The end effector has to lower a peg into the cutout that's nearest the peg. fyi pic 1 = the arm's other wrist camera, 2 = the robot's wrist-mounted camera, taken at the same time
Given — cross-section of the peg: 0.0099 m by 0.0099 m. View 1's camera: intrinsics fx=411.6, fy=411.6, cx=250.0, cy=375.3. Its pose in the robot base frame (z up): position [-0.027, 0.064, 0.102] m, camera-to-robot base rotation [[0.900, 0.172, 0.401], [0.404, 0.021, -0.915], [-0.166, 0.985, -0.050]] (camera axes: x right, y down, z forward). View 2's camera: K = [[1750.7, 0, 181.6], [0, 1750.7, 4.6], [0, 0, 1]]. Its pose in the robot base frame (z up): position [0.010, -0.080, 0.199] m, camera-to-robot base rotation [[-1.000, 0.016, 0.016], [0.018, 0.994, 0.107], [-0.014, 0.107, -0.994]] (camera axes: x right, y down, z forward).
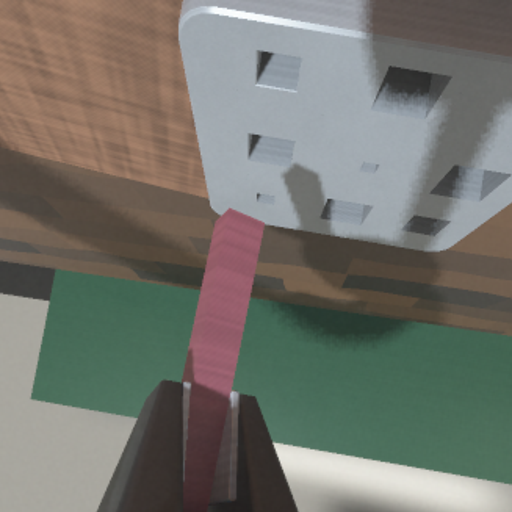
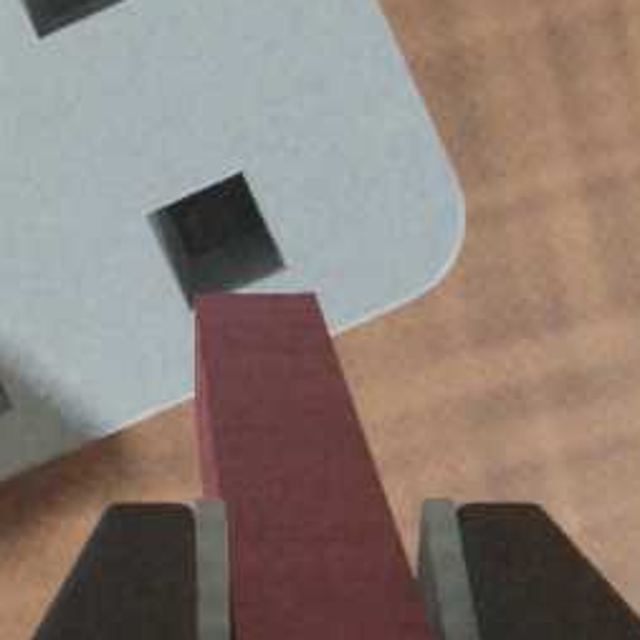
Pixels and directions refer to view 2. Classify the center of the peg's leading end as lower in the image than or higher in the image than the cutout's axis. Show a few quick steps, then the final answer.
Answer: Tip at (254, 351), cutout at (215, 240)
Gap along the axis ≈ 42.0 mm
Pushed straight in, it lands at (243, 231)
Its miss has a component of 9.5 px toward the top of the picture
Scale that way ≈ 9.2 px/mm
Offset = 9.5 / 9.2 = 1.0 mm
So: Higher
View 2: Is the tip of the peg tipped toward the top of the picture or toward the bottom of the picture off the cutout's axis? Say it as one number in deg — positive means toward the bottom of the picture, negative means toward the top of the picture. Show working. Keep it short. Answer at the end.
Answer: Tip at (254, 351)
30 mm back along its center line: (286, 503)
If it were straight, that would be at (267, 490)
The difference has a component of 13.3 px toward the bottom of the picture
At about 14.68 px/mm, that's 13.3 / 14.68 = 0.9 mm
Its rear end leans asin(0.9 / 30) = 2° that way, so its tip points toward the top of the picture
So: -2
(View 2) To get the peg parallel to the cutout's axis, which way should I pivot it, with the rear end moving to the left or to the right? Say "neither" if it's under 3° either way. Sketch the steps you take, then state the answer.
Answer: Tip at (254, 351)
30 mm back along its center line: (286, 503)
If it were straight, that would be at (267, 490)
The difference has a component of 19.6 px to the right
At about 15.24 px/mm, that's 19.6 / 15.24 = 1.3 mm
Its rear end leans asin(1.3 / 30) = 2° that way, so its tip points to the left
So: neither
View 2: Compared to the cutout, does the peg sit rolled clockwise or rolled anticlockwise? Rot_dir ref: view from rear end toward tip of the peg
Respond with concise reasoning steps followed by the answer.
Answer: Across its tip, its midline runs from (194, 351) to (314, 350)
Matched to the cutout, that would run from (200, 376) to (309, 326)
So it's rolled about 25° clockwise
So: Clockwise
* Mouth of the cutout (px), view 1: (277, 72)
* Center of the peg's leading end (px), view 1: (239, 222)
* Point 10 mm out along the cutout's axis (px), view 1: (271, 108)
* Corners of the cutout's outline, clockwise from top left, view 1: (257, 51), (301, 58), (296, 91), (256, 85)
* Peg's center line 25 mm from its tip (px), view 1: (220, 314)
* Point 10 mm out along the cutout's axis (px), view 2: (215, 264)
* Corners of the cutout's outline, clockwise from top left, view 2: (144, 215), (241, 171), (285, 266), (189, 309)
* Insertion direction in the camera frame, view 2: [0.01, -0.11, 0.99]
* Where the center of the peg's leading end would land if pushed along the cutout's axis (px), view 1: (266, 69)
